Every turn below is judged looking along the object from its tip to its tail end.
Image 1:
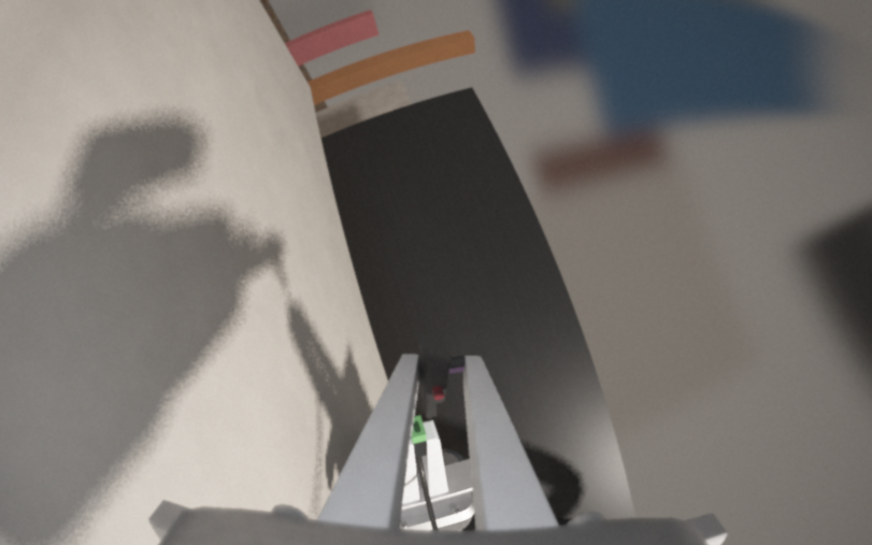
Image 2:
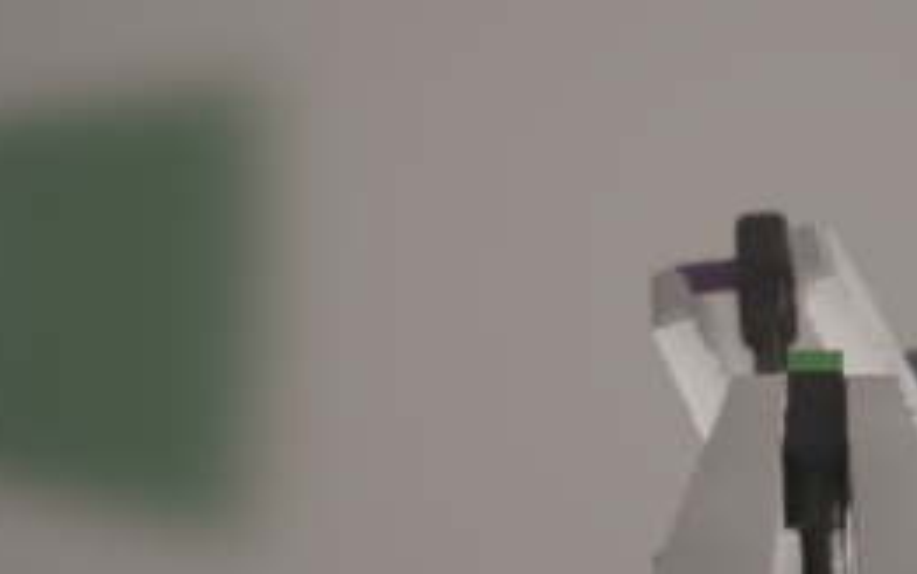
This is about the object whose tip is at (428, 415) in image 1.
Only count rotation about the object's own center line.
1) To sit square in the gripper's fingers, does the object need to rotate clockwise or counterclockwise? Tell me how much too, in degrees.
15 degrees counterclockwise

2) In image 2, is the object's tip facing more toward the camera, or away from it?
Toward

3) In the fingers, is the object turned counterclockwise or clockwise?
Clockwise
